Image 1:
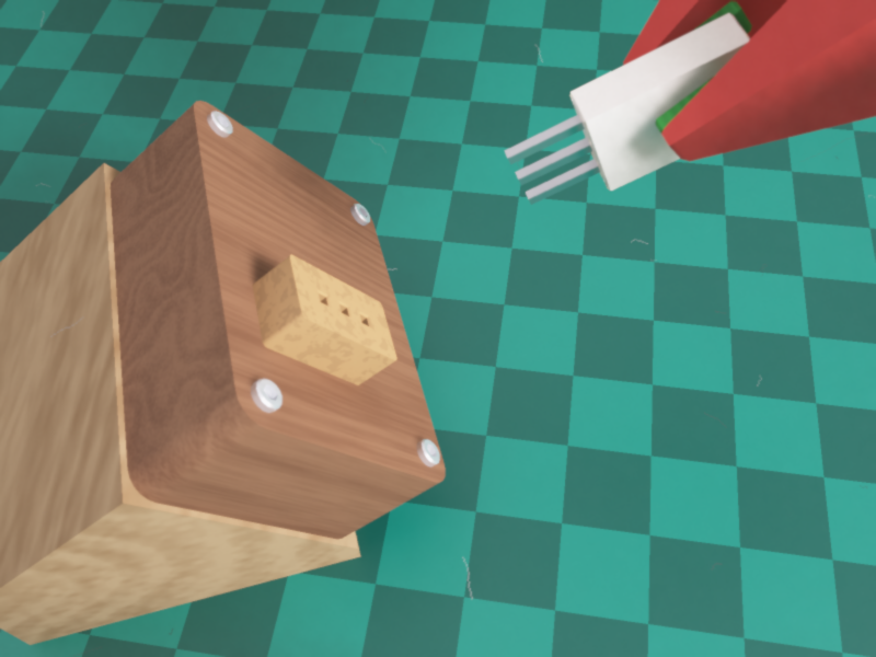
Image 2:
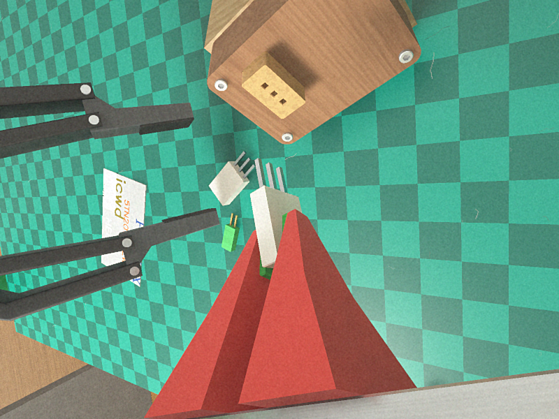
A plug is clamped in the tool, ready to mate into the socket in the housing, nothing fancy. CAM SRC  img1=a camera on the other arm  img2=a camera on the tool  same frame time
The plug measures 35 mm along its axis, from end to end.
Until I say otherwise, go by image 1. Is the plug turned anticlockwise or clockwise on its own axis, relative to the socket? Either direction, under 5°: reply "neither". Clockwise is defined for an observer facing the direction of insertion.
neither
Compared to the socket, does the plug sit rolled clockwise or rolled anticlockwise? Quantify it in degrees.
0°
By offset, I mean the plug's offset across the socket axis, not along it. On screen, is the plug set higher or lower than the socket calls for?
higher
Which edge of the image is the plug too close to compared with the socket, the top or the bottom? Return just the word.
top
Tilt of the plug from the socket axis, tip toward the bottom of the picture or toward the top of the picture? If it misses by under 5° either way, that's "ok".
up
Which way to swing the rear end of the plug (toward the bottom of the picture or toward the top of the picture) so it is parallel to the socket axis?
up
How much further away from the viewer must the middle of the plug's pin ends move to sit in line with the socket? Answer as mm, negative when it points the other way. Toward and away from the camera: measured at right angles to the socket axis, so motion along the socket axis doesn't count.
2.2
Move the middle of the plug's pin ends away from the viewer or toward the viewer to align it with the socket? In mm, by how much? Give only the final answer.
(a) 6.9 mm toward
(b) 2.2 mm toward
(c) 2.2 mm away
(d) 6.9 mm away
c
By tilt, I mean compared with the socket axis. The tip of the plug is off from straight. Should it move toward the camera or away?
away
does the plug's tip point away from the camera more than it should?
no
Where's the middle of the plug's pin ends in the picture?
(518, 178)
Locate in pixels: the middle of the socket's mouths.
(345, 309)
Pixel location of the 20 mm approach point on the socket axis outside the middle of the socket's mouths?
(438, 242)
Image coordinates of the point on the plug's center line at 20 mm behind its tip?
(647, 116)
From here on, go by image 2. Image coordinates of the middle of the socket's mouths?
(274, 94)
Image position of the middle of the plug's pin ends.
(268, 164)
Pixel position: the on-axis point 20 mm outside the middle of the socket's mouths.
(274, 130)
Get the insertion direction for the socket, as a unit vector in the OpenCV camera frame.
[-0.02, -0.83, 0.56]
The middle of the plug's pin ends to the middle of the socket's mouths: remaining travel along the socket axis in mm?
36.6 mm
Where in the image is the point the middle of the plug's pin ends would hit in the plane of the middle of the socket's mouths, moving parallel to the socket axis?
(268, 92)
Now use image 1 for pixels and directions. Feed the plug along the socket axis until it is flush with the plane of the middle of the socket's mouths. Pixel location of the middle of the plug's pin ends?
(337, 309)
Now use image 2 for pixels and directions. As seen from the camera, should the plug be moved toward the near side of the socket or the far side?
far
